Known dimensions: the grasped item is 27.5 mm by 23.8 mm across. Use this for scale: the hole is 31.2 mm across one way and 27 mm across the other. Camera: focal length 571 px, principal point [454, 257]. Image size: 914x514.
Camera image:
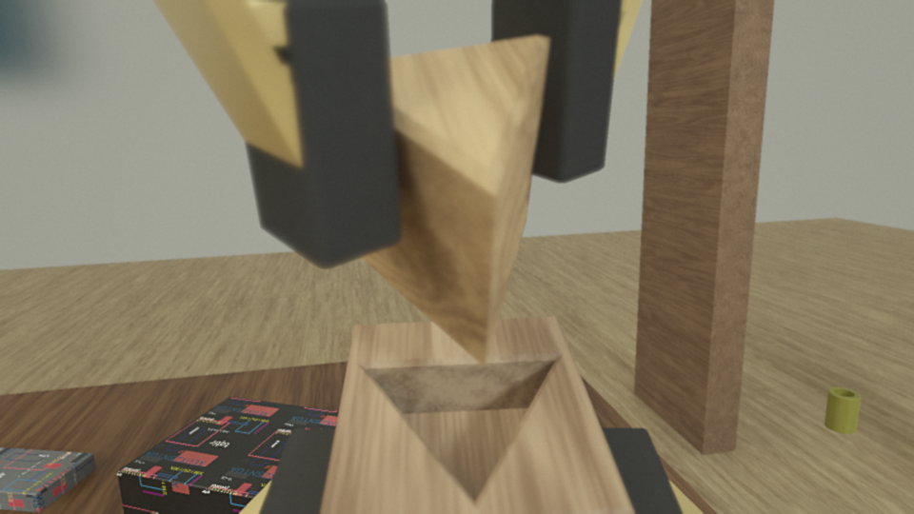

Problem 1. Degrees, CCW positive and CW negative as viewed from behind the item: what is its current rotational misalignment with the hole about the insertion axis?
10.7°

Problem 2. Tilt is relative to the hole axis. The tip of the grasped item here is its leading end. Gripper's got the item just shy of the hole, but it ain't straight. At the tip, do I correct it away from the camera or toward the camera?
Toward

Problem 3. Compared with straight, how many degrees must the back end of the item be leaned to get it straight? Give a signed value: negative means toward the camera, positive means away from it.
+23.3°

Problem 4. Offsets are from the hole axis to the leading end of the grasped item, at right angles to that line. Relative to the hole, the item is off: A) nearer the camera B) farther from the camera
B

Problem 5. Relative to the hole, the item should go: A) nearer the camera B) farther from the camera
A

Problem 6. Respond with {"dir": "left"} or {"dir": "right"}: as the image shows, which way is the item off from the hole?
{"dir": "left"}

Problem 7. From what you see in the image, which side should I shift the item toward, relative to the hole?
The right
